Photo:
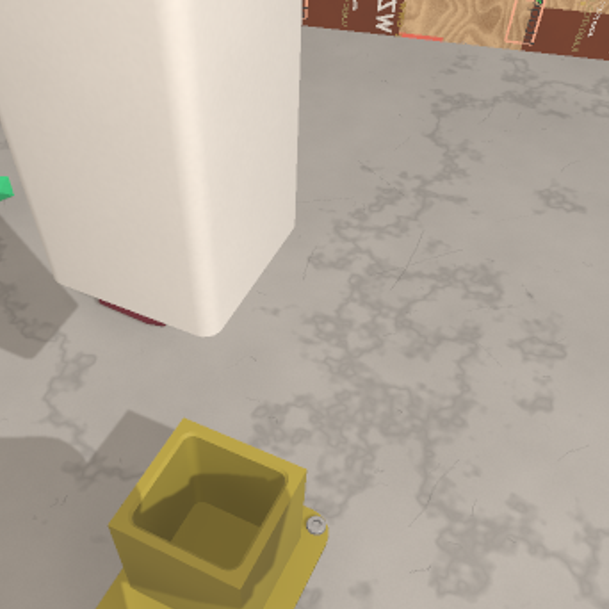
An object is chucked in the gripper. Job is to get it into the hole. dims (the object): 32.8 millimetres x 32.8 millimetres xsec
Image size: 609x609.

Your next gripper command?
Shift the object 1 mm to the right and 1 mm further from the camera. Then guide it straight in.
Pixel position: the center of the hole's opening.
(209, 496)
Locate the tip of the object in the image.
(177, 252)
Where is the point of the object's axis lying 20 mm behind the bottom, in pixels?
(163, 153)
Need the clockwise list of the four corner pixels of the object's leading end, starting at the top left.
(150, 180), (292, 225), (210, 339), (57, 281)
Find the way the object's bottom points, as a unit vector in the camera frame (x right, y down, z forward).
[0.04, 0.56, 0.83]
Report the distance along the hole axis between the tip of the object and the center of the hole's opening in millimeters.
88 mm
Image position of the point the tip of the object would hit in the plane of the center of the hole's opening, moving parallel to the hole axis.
(207, 499)
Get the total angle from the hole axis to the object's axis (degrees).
2
